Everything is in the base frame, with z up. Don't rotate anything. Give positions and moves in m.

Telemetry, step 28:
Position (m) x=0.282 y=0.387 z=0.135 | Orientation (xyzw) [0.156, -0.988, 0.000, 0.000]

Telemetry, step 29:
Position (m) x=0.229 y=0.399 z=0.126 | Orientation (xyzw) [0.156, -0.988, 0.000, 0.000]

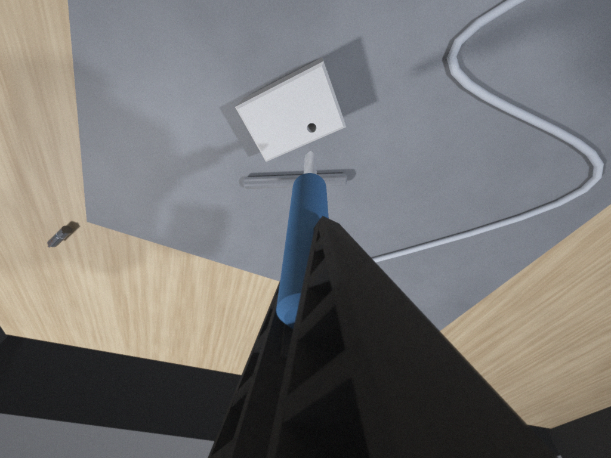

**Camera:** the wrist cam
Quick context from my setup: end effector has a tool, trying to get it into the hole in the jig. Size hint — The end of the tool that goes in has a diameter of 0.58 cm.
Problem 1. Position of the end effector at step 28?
x=0.282 y=0.387 z=0.135
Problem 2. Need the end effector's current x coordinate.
0.229
